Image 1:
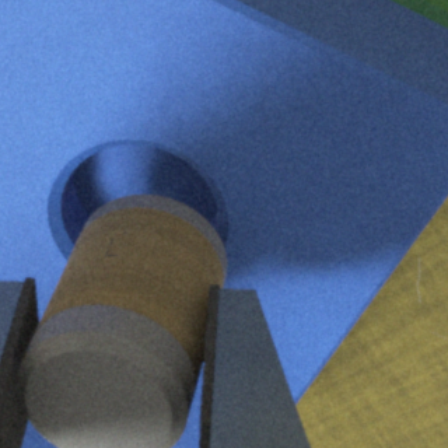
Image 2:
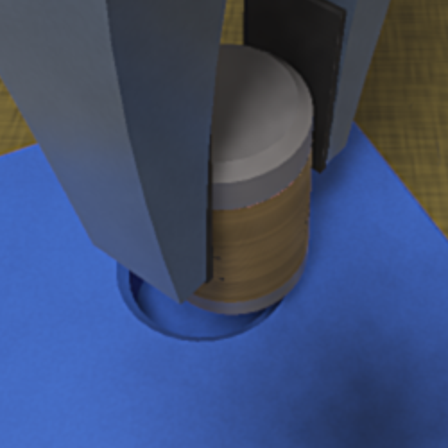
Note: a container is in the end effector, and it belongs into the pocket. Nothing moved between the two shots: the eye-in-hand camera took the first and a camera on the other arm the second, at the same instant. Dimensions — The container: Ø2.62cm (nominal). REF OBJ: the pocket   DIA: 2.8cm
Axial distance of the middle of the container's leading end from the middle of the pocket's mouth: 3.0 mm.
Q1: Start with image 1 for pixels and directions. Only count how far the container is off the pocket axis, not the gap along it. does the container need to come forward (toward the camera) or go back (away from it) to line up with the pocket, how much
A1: forward, 3.4 mm
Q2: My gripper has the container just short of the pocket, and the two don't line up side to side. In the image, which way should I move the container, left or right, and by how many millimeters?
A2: Left, 4.3 mm
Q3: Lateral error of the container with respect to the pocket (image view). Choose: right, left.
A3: Right
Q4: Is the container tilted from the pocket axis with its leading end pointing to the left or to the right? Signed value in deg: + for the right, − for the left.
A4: +4
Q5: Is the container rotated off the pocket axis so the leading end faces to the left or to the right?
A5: Right
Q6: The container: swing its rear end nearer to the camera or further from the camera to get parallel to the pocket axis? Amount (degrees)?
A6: Nearer, 1°
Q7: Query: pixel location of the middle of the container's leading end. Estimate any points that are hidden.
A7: (154, 253)
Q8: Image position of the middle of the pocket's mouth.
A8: (137, 221)
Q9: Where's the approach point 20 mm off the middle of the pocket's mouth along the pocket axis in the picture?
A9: (119, 287)
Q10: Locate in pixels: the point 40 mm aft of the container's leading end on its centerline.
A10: (100, 403)
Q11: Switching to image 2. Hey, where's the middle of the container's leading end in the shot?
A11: (235, 255)
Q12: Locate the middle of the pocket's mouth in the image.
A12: (205, 264)
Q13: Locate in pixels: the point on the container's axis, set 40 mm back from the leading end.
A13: (220, 107)
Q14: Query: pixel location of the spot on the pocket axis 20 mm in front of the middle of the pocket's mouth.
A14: (199, 196)
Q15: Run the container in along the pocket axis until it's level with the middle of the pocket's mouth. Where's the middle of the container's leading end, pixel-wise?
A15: (235, 264)
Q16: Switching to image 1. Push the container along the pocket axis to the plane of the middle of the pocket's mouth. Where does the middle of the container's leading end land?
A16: (157, 243)
